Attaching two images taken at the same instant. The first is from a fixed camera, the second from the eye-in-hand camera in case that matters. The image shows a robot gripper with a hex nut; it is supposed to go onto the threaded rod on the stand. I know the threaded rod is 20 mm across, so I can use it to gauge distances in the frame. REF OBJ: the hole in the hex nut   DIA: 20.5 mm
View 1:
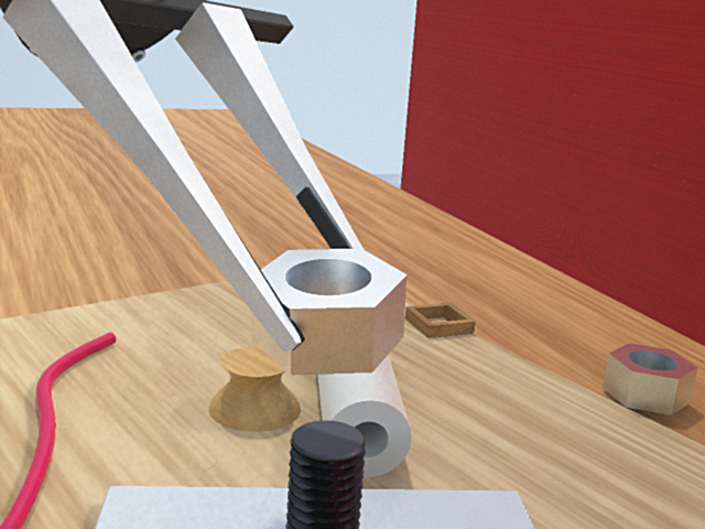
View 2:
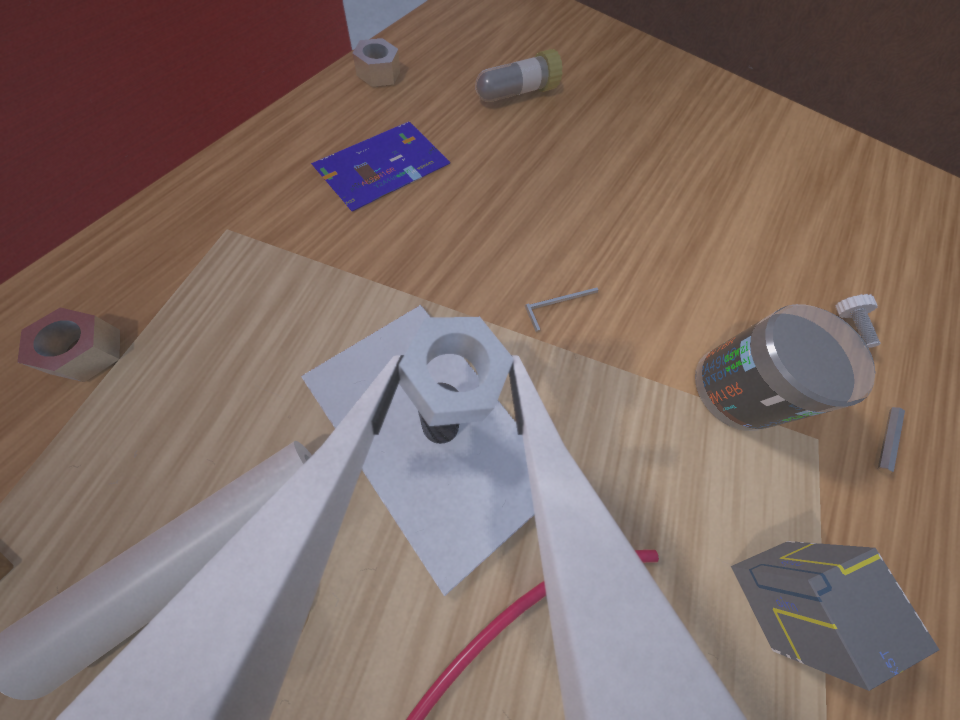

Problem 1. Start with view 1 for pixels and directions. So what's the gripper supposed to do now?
Tilt the hex nut's top 3° right and 6° away from the camera, pivoting on its lower end. Move the hex nut 1.7 mm right and 3.6 mm away from the camera. Then slide it straight on.
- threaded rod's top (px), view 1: [328, 437]
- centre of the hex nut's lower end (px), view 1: [328, 339]
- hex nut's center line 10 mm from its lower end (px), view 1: [328, 302]
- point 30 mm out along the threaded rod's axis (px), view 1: [335, 330]
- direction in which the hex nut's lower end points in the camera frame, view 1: [-0.01, 0.91, 0.41]
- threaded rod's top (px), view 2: [440, 403]
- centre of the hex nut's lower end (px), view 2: [451, 379]
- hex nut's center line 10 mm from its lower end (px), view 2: [455, 369]
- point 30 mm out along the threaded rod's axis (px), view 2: [440, 380]
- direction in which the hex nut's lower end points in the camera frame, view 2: [-0.21, 0.39, 0.90]
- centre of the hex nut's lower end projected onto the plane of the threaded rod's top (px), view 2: [449, 402]
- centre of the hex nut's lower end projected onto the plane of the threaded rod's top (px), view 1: [321, 444]

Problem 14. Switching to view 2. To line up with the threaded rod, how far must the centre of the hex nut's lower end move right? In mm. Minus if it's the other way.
-3.9

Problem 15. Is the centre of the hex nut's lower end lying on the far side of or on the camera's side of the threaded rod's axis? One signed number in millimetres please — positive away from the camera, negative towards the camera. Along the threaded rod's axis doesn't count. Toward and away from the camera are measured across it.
0.6

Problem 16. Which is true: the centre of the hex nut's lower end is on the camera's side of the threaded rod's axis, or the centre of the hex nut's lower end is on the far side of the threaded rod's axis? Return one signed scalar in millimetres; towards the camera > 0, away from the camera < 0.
-0.6
